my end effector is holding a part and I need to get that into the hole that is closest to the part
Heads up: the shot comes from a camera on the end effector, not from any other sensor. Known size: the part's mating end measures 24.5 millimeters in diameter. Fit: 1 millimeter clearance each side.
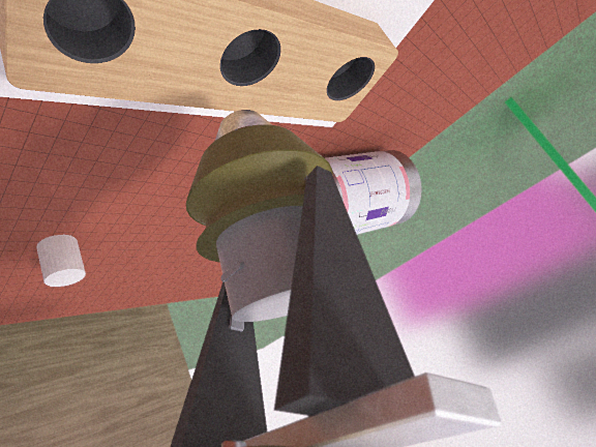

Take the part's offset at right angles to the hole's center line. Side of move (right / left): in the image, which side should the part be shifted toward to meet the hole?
Right
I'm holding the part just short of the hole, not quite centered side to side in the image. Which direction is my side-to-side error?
Leftward.
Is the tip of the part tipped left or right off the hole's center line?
Right
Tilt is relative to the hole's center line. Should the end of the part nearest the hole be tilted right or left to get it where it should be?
left
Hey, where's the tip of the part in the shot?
(241, 124)
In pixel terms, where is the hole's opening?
(250, 59)
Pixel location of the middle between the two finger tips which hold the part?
(272, 223)
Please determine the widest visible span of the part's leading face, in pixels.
43
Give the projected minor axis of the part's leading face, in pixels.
27
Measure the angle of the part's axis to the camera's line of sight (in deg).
52
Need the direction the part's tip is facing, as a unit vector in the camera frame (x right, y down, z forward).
[-0.25, -0.91, 0.34]
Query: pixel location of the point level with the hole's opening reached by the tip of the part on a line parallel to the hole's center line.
(215, 71)
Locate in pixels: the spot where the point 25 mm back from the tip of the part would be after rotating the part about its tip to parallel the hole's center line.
(265, 173)
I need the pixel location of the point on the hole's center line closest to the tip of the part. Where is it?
(279, 111)
